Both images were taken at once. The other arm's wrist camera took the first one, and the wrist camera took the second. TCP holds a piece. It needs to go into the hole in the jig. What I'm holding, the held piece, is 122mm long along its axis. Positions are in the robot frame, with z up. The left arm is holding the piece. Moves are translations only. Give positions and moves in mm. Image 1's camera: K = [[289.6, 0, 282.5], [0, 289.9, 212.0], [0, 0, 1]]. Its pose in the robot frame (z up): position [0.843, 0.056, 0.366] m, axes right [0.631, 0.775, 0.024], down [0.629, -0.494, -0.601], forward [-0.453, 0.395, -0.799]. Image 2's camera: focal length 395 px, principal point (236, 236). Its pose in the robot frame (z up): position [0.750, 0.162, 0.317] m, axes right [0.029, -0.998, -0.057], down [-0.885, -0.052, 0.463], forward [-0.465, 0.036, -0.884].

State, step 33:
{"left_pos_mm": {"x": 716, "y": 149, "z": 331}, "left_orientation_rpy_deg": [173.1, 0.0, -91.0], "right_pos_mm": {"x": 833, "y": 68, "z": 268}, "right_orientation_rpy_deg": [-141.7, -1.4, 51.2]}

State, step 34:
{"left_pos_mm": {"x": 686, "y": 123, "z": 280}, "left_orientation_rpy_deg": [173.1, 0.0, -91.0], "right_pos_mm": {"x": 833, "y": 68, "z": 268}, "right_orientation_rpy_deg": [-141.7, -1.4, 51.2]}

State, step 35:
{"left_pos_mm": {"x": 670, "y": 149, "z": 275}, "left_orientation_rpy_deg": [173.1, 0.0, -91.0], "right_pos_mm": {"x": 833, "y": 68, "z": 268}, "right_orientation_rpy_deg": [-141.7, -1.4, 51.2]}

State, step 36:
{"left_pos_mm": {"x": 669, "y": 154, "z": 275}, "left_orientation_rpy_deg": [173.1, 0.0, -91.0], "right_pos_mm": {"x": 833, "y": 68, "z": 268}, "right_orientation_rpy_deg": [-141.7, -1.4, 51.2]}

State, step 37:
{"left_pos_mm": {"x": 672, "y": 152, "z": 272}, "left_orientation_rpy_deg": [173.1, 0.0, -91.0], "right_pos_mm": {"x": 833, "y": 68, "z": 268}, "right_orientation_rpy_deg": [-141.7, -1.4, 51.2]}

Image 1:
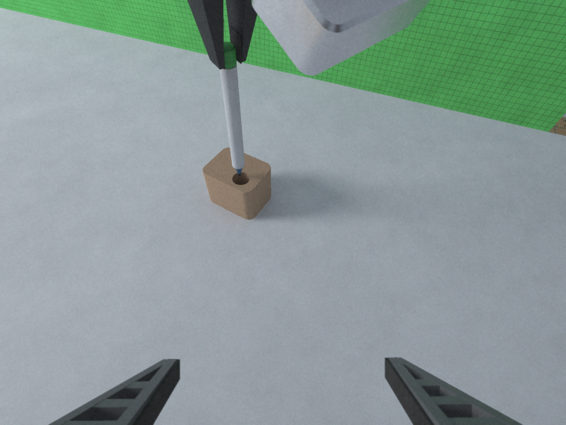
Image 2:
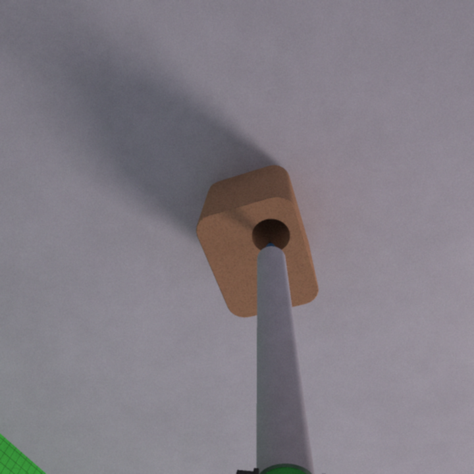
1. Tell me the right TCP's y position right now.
68 mm
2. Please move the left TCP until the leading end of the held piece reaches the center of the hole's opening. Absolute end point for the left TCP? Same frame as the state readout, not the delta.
{"x": 674, "y": 152, "z": 270}
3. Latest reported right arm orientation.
[-141.7, -1.4, 51.2]
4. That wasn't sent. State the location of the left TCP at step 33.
{"x": 716, "y": 149, "z": 331}
